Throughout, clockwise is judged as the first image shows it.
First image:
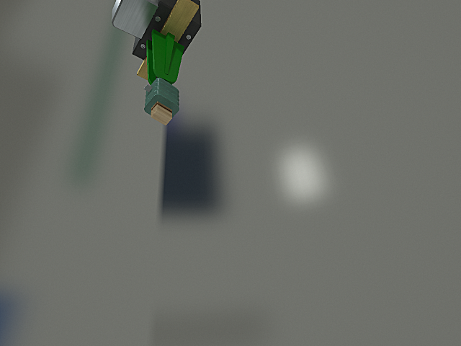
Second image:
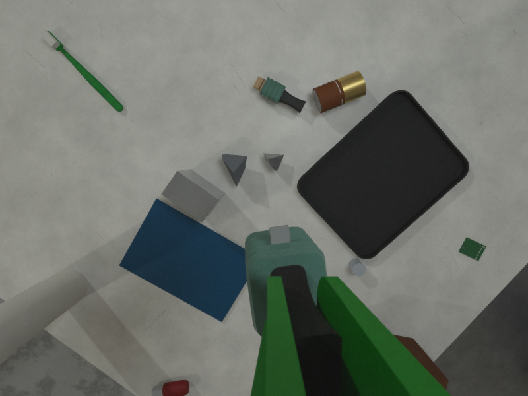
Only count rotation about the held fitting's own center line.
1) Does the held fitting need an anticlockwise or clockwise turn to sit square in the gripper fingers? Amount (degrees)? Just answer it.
anticlockwise, 7°

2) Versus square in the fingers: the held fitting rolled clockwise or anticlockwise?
clockwise
